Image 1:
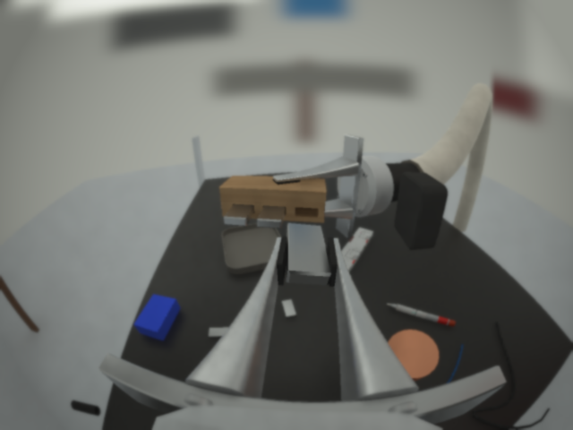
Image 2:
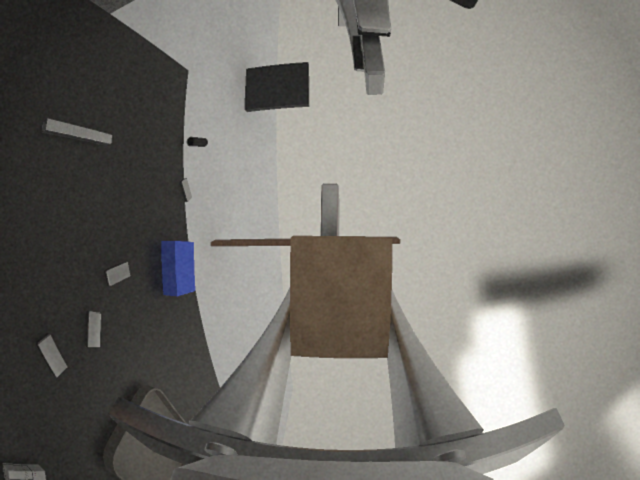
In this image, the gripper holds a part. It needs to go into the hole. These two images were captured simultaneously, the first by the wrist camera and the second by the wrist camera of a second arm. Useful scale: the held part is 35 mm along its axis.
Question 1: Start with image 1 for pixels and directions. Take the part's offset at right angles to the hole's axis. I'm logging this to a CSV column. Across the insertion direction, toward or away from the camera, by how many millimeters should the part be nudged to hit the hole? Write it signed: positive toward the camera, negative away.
-16.4
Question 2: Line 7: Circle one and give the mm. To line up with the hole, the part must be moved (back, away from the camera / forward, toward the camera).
Back, away from the camera, 16.4 mm
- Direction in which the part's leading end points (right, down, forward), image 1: [-0.01, -0.46, 0.89]
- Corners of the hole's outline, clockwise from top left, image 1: [294, 207], [318, 208], [317, 217], [294, 216]
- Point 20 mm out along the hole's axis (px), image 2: [327, 173]
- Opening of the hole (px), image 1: [306, 212]
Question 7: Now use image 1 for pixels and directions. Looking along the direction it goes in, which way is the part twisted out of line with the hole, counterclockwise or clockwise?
It's twisted 6° clockwise out of line.
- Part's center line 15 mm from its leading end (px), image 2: [371, 53]
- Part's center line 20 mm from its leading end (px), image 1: [306, 254]
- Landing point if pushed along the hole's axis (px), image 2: [382, 239]
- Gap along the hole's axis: 53.6 mm
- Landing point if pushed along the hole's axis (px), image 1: [307, 191]
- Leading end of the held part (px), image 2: [375, 85]
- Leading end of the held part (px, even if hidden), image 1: [303, 229]
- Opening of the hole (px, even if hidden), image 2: [326, 238]
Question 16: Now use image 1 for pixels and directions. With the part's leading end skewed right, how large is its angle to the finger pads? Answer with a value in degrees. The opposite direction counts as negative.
-5
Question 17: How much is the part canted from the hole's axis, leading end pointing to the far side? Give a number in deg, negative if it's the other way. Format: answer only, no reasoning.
-2
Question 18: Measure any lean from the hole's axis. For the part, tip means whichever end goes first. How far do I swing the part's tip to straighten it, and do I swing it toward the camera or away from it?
2°, away from the camera
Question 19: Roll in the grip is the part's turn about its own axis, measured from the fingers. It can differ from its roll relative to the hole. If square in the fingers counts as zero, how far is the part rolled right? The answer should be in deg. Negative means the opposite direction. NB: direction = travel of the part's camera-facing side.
+8
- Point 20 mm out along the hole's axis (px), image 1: [305, 225]
